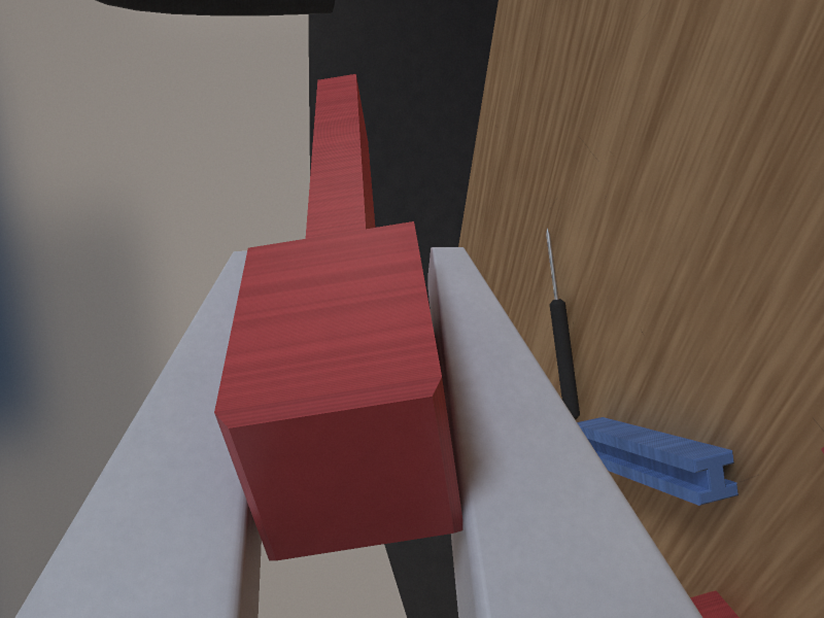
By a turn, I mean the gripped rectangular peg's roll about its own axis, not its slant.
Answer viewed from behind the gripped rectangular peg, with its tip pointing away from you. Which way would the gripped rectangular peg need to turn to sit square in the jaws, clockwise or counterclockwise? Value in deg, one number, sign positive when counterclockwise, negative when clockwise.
-9

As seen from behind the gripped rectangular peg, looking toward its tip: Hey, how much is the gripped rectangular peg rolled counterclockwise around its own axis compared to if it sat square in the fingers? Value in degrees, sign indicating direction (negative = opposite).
9
